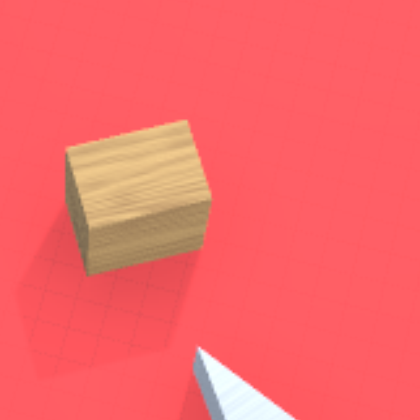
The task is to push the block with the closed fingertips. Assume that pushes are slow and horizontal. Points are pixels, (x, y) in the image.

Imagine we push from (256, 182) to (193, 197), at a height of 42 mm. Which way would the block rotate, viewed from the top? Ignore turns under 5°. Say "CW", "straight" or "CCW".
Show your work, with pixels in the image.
In the image, it goes mostly left.
The center of mass is at (135, 199). Projected to the push's height, it's at (137, 184).
The push's line passes below the center of mass.
Pushing left, below the center of mass, turns it clockwise.
Answer: CW
